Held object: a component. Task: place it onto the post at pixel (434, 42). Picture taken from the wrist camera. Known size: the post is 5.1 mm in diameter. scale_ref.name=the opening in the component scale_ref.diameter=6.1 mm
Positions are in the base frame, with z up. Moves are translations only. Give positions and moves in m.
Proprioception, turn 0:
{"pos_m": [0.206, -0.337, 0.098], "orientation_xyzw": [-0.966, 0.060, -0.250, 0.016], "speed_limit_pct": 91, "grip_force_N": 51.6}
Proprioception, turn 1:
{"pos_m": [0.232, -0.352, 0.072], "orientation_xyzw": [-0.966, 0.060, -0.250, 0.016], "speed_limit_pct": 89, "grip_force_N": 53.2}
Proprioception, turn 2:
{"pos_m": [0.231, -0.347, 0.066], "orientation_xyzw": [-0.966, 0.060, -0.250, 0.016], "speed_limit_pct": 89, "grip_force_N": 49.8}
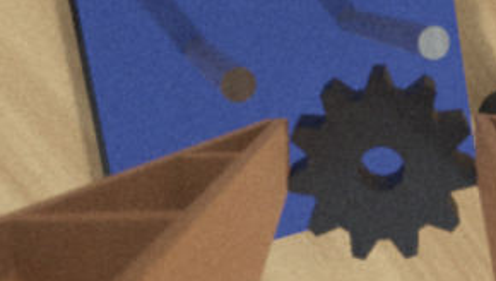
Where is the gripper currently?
[0.231, -0.347, 0.066]
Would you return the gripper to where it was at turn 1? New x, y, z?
[0.232, -0.352, 0.072]
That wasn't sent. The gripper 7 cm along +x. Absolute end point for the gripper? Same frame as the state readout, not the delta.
[0.301, -0.347, 0.066]
